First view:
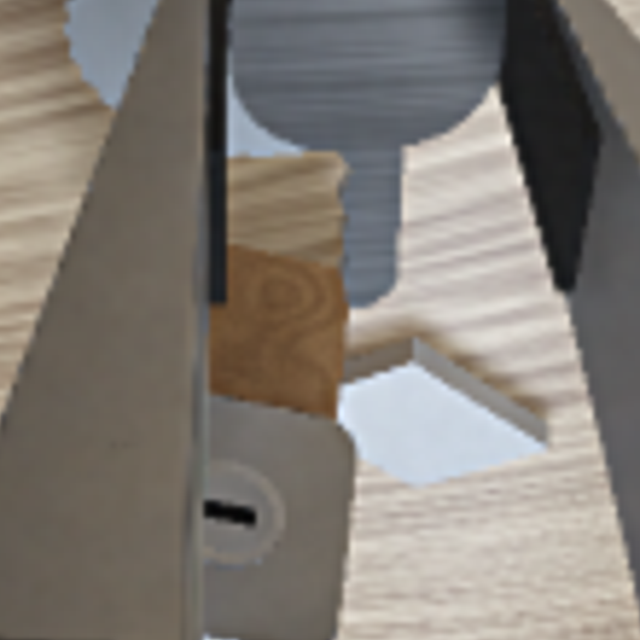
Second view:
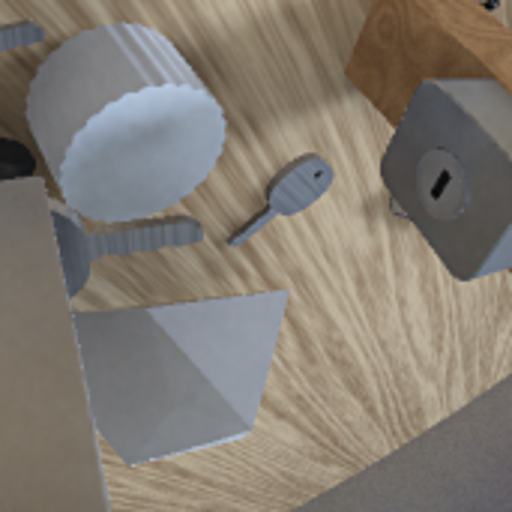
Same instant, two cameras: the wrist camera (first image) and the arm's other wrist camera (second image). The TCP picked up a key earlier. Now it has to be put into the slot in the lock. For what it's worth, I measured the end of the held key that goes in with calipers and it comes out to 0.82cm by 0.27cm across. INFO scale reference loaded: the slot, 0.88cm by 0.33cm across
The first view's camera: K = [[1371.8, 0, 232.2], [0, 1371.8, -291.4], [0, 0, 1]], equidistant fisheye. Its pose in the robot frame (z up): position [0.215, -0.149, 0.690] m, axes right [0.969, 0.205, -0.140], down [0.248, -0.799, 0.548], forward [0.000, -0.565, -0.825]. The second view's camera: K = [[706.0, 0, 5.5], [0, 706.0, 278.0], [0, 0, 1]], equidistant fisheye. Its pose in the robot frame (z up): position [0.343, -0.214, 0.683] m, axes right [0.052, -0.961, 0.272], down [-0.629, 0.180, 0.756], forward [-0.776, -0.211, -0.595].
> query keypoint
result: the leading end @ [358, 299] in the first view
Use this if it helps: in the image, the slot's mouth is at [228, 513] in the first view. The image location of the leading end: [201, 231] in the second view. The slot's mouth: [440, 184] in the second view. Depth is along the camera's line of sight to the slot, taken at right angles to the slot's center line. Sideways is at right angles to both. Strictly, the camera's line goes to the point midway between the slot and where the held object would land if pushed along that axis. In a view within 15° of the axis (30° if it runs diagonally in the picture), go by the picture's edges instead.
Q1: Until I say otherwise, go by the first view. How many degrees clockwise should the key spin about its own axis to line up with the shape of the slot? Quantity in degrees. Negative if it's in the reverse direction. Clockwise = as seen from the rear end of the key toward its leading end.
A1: 9
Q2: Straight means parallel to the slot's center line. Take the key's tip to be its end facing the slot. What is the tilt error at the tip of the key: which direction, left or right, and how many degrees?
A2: Right, 19°
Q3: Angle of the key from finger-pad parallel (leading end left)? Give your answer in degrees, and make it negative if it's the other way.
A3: -1
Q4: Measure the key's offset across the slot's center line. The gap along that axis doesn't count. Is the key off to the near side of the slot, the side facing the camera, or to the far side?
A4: near
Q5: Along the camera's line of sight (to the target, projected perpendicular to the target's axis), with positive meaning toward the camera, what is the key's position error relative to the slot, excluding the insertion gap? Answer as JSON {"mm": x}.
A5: {"mm": 1.2}
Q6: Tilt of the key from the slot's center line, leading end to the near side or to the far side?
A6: Near side
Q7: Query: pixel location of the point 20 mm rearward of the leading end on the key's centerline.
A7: [363, 163]
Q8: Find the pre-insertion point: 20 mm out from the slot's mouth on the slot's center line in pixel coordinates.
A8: [256, 466]
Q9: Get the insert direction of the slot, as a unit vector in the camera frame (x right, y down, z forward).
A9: [-0.20, 0.80, 0.57]
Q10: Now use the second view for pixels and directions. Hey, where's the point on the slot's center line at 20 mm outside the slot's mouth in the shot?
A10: [387, 194]
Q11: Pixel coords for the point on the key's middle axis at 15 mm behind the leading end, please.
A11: [128, 241]
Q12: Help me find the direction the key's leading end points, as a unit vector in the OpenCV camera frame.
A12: [0.98, -0.13, -0.16]
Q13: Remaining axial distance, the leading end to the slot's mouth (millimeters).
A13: 73.1 mm
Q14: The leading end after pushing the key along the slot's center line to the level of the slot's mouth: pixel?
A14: [443, 188]
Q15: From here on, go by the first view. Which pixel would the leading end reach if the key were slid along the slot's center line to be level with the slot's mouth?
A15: [228, 520]
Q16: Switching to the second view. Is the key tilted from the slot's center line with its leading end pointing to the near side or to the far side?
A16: Near side
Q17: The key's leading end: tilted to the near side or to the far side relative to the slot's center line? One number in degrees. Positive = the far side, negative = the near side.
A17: -21
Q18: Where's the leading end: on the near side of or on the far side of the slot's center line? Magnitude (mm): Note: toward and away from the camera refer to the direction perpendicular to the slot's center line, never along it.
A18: 0.9 mm to the near side
